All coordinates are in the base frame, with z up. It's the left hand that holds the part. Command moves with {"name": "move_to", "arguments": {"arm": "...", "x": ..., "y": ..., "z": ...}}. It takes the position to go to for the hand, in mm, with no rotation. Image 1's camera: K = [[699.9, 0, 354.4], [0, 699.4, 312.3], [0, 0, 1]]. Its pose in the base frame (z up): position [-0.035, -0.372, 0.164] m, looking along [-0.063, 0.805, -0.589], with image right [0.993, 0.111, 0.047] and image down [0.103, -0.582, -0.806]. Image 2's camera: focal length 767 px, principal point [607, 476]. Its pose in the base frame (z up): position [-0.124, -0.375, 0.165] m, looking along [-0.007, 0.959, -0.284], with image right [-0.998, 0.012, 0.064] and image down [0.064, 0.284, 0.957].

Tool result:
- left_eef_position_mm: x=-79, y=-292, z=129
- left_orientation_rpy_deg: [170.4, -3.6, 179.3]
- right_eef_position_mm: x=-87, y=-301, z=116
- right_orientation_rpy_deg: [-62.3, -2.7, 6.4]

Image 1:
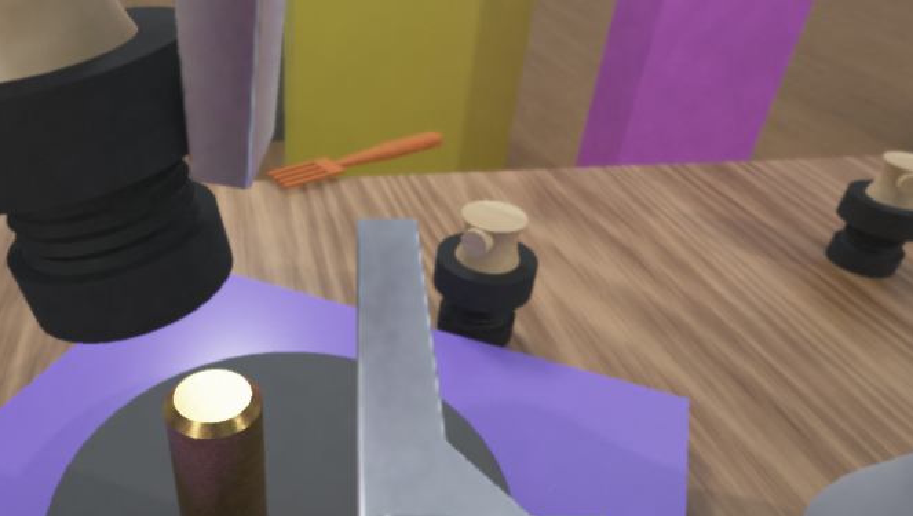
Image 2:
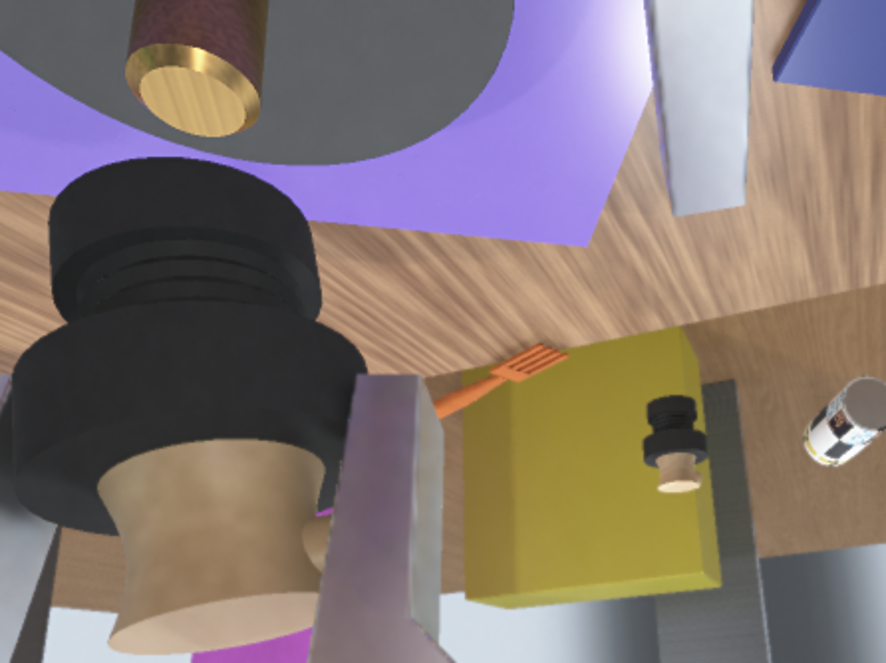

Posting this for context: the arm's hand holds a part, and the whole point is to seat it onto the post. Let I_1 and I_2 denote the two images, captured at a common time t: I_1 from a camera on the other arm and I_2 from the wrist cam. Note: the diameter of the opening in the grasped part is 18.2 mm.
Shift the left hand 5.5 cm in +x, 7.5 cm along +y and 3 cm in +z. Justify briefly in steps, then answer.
Now at x=-79, y=-292, z=129
Move by x=55, y=75, z=30
x: -79 + 55 = -24
y: -292 + 75 = -217
z: 129 + 30 = 159
Final answer: {"name": "move_to", "arguments": {"arm": "left", "x": -24, "y": -217, "z": 159}}
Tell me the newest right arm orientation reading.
[-62.3, -2.7, 6.4]
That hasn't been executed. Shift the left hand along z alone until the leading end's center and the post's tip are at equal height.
{"name": "move_to", "arguments": {"arm": "left", "x": -79, "y": -292, "z": 100}}
